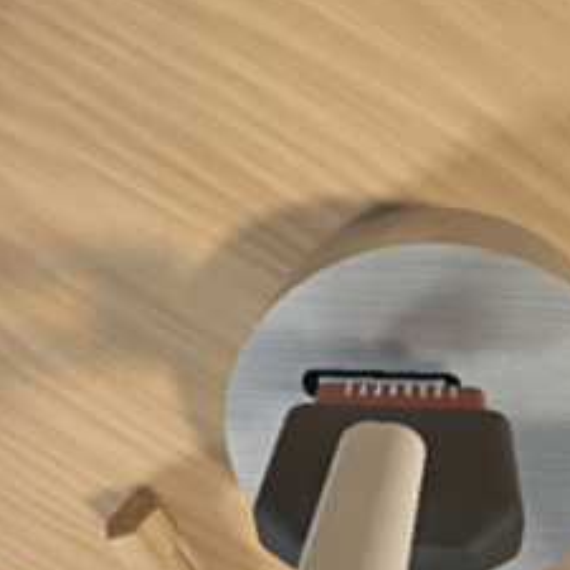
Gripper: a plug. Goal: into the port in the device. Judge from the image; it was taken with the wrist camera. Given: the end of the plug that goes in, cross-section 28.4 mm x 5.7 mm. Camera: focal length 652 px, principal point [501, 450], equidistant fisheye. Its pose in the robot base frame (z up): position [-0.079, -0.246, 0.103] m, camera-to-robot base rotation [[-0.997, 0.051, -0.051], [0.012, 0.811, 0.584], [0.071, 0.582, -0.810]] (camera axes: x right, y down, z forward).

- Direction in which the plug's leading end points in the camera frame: [-0.07, -0.58, 0.81]
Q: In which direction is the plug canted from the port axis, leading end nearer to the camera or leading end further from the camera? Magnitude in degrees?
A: 0 degrees
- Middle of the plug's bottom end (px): [401, 398]
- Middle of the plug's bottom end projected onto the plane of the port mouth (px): [404, 375]
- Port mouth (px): [380, 385]
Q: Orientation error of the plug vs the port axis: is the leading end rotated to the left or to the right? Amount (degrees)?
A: 0 degrees
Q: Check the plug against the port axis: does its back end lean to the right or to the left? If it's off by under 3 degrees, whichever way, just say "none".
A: none
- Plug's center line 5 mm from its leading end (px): [399, 414]
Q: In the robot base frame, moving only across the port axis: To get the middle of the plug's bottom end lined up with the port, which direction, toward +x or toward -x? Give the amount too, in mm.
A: 4.4 mm +x
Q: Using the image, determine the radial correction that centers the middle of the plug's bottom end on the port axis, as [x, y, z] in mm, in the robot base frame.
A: [4.4, 1.9, 0.0]
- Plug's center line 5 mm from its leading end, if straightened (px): [399, 414]
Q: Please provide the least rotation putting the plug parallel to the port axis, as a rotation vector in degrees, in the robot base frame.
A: [0, 0, 0]
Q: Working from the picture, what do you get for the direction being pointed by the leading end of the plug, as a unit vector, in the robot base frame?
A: [0.00, 0.00, -1.00]
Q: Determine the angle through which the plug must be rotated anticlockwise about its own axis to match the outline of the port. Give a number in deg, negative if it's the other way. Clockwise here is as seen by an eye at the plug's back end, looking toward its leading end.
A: 0
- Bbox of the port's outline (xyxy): [301, 368, 461, 403]
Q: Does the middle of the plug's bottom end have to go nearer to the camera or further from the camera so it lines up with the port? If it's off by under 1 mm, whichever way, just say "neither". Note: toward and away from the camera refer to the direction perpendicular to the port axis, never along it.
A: Further
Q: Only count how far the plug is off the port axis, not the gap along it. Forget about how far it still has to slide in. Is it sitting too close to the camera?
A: Yes
